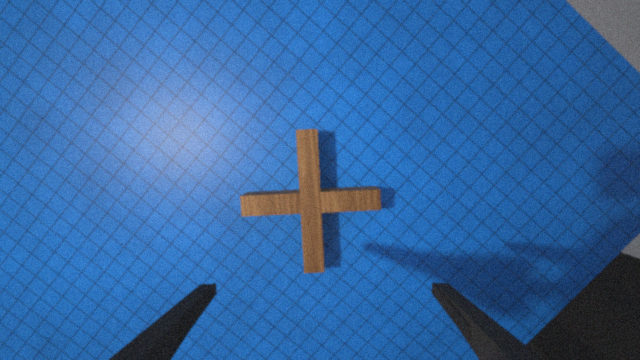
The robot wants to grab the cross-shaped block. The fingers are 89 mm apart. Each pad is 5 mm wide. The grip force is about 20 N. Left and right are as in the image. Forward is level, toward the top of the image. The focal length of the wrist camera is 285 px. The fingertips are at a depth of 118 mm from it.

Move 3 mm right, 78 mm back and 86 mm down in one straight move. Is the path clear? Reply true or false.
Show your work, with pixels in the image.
Path of the gripper's tip: (323, 287) to (327, 330)
Height above the table: 113 mm to 26 mm
Nothing is in the way.
Answer: true

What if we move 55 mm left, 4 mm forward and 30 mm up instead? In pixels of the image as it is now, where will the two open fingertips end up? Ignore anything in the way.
(4, 322) and (290, 321)

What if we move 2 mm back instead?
(216, 293) and (431, 292)

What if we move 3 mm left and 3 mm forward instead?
(208, 281) and (423, 280)
